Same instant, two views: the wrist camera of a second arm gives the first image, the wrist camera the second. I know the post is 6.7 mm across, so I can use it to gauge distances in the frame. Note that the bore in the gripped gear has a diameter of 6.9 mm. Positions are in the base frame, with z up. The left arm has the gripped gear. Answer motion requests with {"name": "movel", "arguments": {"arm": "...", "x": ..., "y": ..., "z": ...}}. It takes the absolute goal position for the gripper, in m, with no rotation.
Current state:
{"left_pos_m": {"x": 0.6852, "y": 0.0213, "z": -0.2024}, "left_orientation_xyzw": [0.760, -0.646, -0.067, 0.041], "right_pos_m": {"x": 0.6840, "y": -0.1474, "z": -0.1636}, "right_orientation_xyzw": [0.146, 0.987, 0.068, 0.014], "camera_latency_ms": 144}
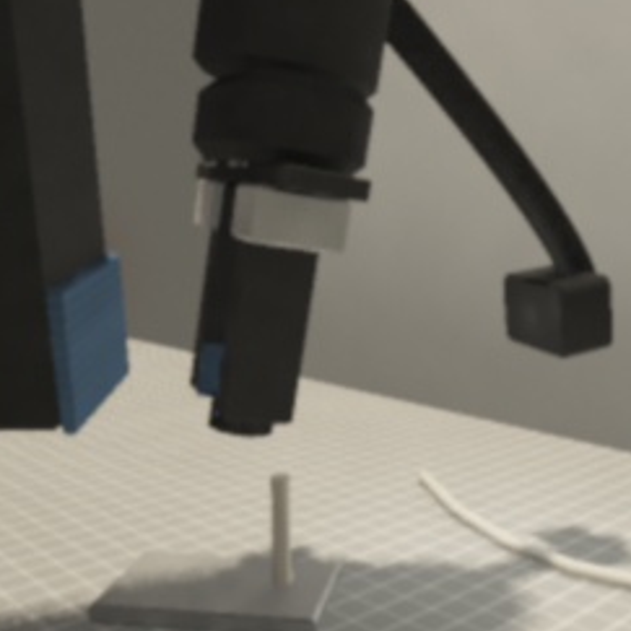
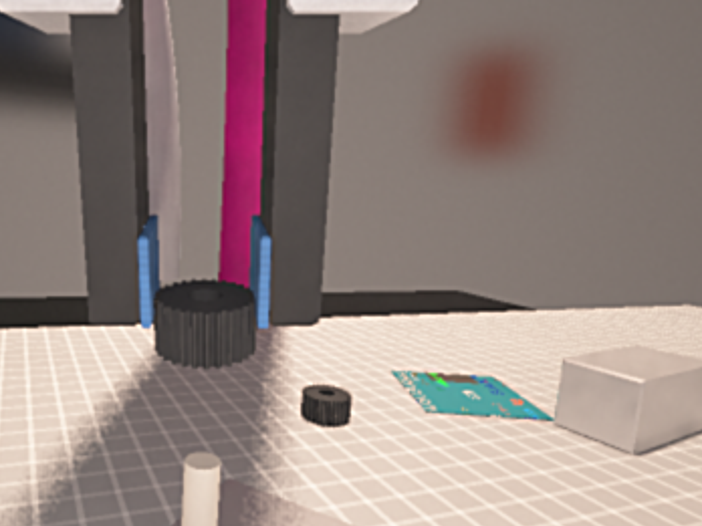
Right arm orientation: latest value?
[0.146, 0.987, 0.068, 0.014]

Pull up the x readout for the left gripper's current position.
0.6852 m
